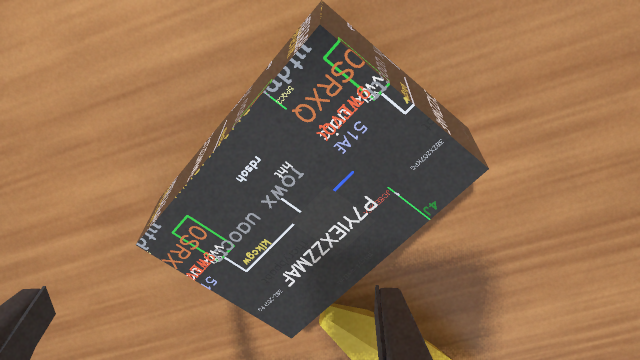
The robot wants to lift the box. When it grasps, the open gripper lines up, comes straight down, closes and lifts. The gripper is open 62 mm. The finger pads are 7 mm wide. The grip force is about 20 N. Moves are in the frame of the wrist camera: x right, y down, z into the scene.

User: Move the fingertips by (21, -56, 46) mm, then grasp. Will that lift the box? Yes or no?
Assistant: No

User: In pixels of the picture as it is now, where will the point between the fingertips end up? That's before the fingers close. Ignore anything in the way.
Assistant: (320, 59)
